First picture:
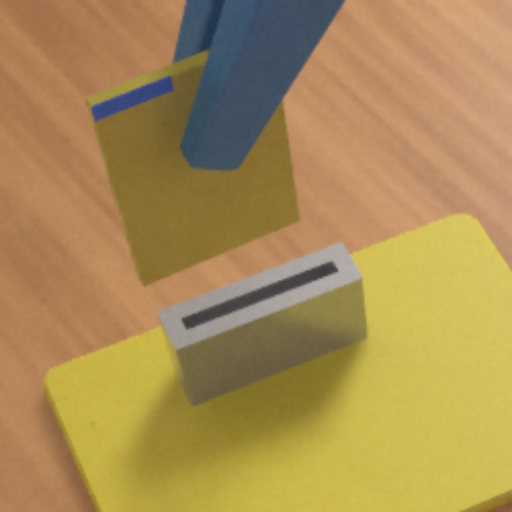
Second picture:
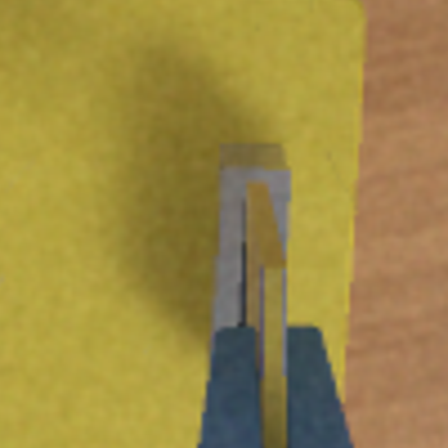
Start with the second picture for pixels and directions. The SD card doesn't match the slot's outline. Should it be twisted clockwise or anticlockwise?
clockwise

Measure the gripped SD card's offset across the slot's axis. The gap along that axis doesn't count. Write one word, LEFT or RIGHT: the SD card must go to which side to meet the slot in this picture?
LEFT

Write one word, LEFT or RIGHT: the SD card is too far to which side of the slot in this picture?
RIGHT

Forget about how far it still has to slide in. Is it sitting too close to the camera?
Yes
